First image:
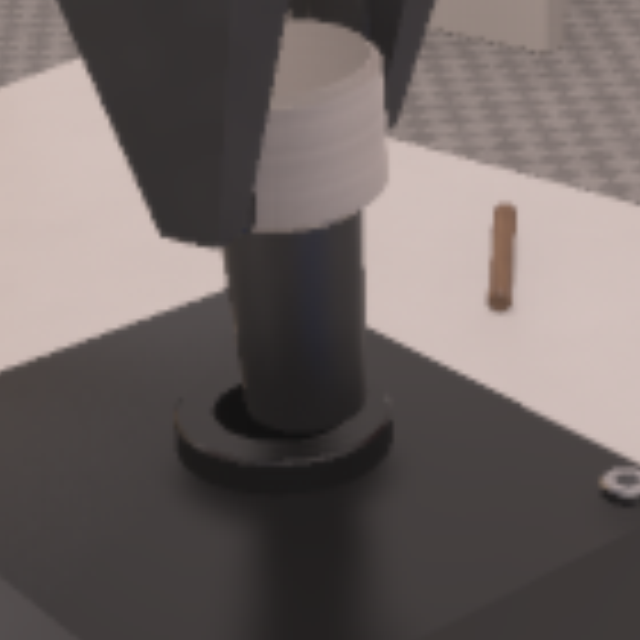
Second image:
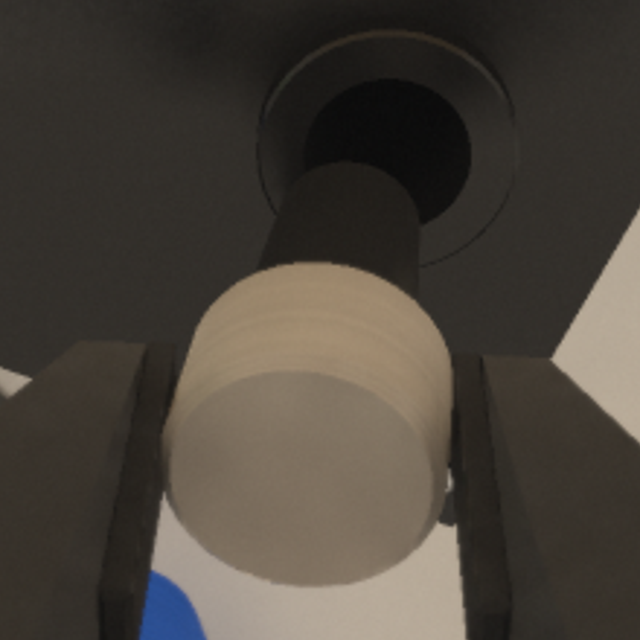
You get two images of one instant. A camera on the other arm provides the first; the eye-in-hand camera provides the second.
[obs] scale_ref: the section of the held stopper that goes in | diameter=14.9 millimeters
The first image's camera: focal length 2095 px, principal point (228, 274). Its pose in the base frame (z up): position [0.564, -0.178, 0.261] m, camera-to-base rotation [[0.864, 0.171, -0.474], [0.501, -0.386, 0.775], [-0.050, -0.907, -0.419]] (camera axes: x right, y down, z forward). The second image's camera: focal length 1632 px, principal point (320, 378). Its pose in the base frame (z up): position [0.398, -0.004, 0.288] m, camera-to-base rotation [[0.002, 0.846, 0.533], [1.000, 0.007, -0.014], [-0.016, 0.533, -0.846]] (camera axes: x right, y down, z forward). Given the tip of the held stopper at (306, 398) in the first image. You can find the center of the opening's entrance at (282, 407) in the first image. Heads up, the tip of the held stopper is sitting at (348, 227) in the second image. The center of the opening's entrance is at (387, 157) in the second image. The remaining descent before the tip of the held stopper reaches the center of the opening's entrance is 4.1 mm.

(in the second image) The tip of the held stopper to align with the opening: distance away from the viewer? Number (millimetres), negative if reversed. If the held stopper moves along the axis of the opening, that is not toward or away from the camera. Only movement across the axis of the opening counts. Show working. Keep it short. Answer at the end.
The second image: leading end at (348, 227), opening at (387, 157)
The first image: leading end at (306, 398), opening at (282, 407)
Let g be the gap along the axis, d the offset away from the second image's camera, and s the offset to the right in the second image
s ≈ -3.7 mm
In the second image it looks 6.1 mm out along the axis: 0.42 g + 0.91 d + 0.03 s = 6.1
In the first image it looks 0.9 mm out along the axis: 0.88 g - 0.22 d + 0.42 s = 0.9
Solving: g = 4.0 mm, d = 5.0 mm
So: -5.0

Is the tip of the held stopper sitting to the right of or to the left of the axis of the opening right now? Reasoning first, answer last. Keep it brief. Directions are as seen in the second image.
Leading end at (348, 227), opening at (387, 157)
Gap along the axis ≈ 4.1 mm
Pushed straight in, it lands at (348, 207)
Its miss has a component of 40.2 px to the left
Scale that way ≈ 10.77 px/mm
Offset = 40.2 / 10.77 = 3.7 mm
So: left

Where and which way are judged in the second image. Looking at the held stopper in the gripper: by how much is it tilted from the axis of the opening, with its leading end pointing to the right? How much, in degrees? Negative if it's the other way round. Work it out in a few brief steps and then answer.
Leading end at (348, 227)
30 mm back along its center line: (314, 405)
If it were straight, that would be at (348, 406)
The difference has a component of 33.2 px to the left
At about 13.13 px/mm, that's 33.2 / 13.13 = 2.5 mm
Its tail end leans asin(2.5 / 30) = 5° that way, so its leading end points to the right
So: +5
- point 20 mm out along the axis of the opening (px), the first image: (275, 244)
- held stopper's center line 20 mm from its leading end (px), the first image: (291, 235)
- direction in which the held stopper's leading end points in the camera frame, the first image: [0.09, 0.87, 0.48]
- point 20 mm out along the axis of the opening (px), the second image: (392, 260)
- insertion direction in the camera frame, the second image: [0.02, -0.53, 0.85]
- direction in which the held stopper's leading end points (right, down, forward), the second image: [0.10, -0.53, 0.84]
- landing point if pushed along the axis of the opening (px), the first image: (307, 431)

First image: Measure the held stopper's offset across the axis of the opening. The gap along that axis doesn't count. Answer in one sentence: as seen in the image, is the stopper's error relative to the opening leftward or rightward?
Its error is rightward.

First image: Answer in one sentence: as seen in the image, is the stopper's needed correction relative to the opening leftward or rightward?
Its needed correction is leftward.
